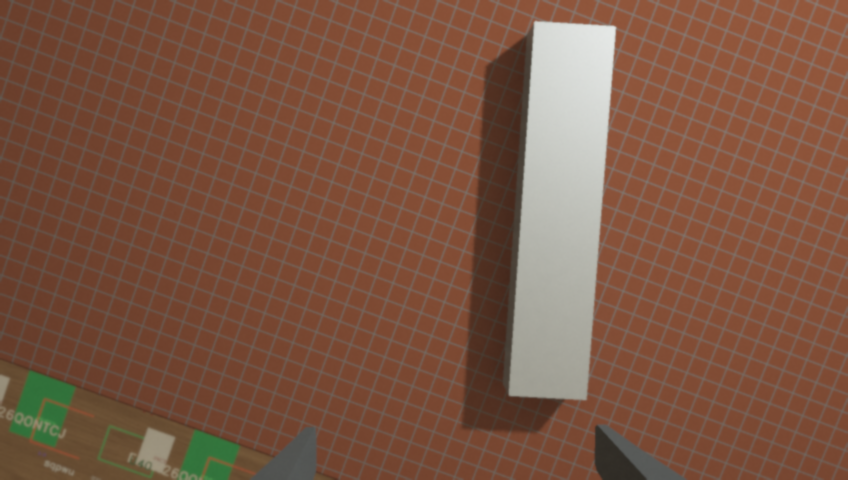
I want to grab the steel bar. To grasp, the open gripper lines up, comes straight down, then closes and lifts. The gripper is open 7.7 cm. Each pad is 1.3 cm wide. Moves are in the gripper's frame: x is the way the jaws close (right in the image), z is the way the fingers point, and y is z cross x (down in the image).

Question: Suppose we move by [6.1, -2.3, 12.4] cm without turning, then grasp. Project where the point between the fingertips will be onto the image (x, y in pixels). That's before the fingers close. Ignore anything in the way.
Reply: [559, 292]

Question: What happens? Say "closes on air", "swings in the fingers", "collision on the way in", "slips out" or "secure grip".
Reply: swings in the fingers

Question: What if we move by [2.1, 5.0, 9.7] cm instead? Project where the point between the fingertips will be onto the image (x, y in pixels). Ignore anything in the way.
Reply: [487, 458]

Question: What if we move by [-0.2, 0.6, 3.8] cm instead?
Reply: [443, 414]

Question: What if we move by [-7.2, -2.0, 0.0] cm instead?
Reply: [191, 375]

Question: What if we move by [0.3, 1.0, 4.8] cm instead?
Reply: [455, 415]

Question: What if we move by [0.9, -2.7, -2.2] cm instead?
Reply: [502, 373]

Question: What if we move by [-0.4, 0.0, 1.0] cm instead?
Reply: [439, 431]

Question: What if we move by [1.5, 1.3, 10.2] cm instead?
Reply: [472, 377]
